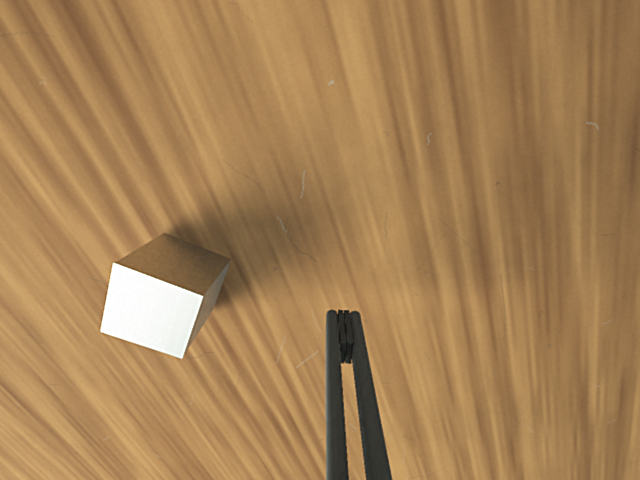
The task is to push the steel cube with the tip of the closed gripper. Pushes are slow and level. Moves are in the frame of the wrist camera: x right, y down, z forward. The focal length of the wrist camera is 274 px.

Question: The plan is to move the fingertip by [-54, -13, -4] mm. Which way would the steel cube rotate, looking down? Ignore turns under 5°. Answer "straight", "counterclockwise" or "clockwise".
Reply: counterclockwise
